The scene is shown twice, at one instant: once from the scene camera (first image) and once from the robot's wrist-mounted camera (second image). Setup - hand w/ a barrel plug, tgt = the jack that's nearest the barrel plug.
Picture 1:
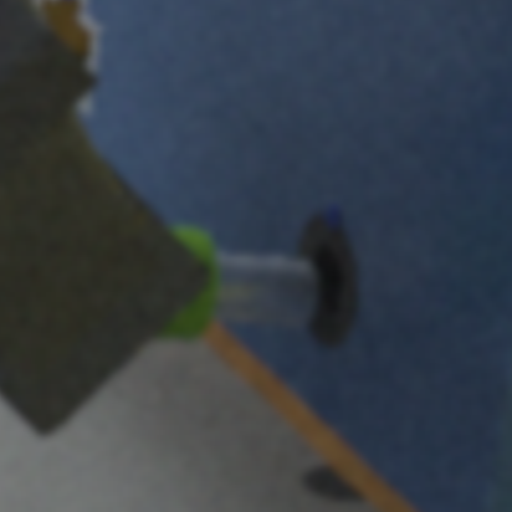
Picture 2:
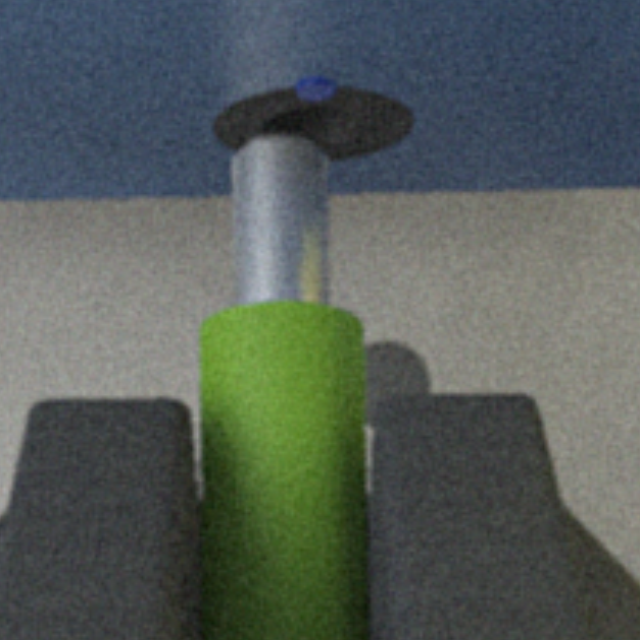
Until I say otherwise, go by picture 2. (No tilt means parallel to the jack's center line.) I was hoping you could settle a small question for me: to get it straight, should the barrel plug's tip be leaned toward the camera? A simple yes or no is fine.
Yes

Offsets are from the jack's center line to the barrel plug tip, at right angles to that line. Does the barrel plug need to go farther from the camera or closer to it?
Closer to the camera, by 2.1 mm.

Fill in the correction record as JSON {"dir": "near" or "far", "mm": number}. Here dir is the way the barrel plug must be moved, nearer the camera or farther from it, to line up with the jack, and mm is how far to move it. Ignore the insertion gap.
{"dir": "near", "mm": 2.1}

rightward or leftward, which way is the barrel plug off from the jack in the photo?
leftward

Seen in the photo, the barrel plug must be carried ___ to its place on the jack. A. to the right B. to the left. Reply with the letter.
A

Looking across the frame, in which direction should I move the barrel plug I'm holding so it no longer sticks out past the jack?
To the right.
